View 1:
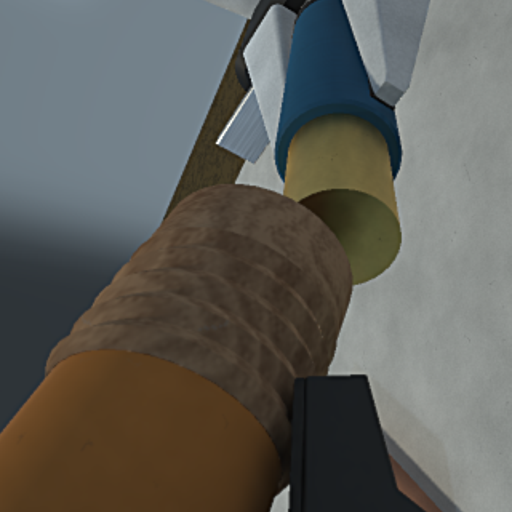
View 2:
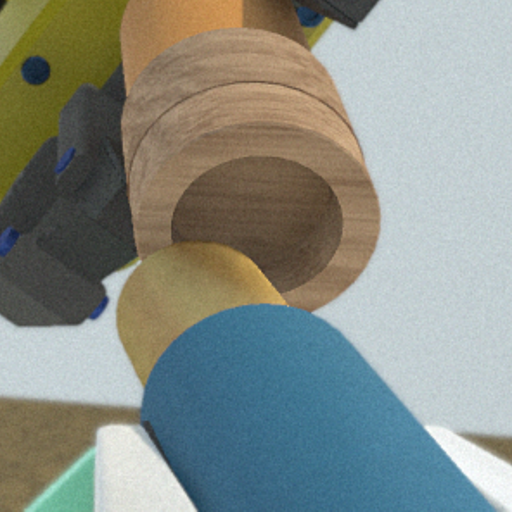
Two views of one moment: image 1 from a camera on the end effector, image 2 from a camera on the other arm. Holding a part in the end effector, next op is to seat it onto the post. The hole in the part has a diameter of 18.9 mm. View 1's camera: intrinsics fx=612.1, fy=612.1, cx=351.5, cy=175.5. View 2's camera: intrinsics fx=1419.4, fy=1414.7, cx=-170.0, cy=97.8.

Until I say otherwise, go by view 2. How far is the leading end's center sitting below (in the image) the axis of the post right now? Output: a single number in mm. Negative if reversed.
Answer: -8.6

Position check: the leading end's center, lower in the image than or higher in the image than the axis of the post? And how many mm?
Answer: 8.6 mm higher

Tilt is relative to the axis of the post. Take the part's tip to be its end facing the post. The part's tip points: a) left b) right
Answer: a

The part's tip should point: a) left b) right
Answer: b

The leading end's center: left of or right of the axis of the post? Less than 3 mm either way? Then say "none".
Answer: right

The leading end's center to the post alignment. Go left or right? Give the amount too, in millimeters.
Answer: 7.5 mm left

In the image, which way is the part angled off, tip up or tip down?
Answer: Tip down

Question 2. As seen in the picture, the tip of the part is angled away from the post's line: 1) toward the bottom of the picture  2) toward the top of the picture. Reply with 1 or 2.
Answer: 1
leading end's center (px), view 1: (256, 267)
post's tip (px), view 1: (339, 240)
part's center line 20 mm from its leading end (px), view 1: (192, 383)
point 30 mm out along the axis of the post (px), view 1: (343, 426)
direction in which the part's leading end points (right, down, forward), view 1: [0.22, -0.51, 0.83]
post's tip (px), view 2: (193, 313)
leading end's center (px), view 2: (256, 228)
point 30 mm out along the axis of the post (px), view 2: (135, 222)
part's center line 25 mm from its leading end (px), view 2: (230, 126)
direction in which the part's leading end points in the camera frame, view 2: [-0.13, 0.45, -0.89]
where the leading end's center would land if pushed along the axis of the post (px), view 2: (266, 240)
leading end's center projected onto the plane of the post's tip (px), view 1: (259, 248)

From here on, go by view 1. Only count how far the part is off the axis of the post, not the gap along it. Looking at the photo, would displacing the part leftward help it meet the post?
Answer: No
